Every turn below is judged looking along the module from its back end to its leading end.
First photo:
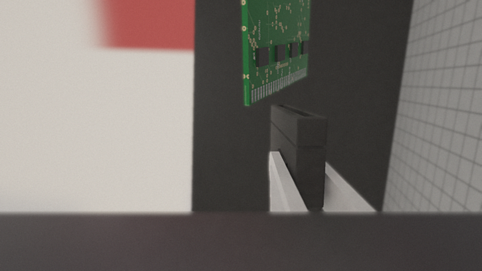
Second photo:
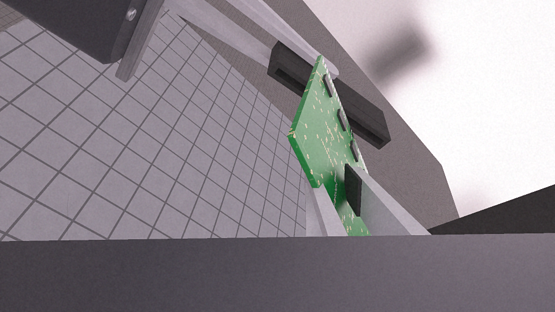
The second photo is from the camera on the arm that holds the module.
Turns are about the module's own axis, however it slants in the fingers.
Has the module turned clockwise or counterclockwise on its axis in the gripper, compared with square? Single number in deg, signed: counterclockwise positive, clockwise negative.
25
